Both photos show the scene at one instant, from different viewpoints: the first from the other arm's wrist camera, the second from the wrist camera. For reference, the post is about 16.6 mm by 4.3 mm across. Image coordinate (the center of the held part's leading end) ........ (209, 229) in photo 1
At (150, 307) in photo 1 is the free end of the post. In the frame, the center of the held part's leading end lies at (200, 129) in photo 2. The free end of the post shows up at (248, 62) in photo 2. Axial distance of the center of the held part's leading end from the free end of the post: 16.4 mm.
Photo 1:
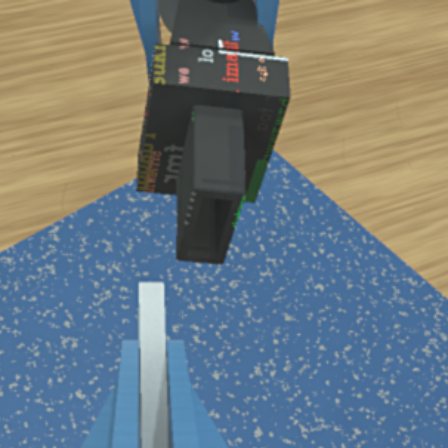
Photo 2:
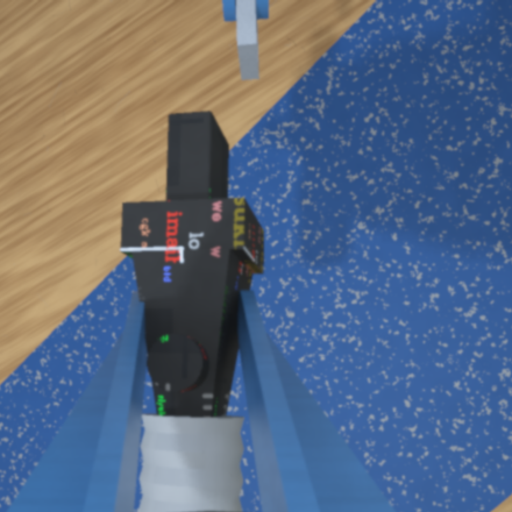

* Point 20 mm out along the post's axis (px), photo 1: (148, 217)
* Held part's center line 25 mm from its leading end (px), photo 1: (208, 132)
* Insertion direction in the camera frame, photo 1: [0.02, 0.89, -0.45]
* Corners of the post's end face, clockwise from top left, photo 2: (237, 45), (256, 43), (259, 78), (241, 80)
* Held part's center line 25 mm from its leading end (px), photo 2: (197, 235)
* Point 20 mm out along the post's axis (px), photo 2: (251, 142)
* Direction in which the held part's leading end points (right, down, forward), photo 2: [0.03, -0.99, 0.14]
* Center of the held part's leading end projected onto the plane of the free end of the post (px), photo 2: (199, 64)
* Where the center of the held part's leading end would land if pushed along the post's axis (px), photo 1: (213, 303)
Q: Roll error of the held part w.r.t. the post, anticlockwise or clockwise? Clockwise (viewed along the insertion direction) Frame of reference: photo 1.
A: Anticlockwise
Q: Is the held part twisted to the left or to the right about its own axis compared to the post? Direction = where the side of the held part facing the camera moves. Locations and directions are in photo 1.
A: Right
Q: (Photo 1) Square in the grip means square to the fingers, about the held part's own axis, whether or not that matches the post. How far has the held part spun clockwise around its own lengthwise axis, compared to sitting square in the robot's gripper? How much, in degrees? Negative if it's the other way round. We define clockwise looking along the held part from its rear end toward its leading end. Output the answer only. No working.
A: -13
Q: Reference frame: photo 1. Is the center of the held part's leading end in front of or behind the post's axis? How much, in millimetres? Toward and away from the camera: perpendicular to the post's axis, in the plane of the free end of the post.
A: 0.3 mm in front
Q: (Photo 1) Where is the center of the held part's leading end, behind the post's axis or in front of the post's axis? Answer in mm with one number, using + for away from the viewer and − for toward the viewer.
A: -0.3
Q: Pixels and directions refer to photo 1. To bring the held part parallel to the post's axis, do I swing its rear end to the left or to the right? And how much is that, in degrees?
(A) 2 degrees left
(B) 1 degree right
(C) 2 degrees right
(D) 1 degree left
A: A
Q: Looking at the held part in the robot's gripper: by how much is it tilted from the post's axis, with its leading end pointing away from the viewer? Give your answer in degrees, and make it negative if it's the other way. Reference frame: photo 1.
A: -3
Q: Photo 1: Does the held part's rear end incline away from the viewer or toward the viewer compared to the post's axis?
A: Away
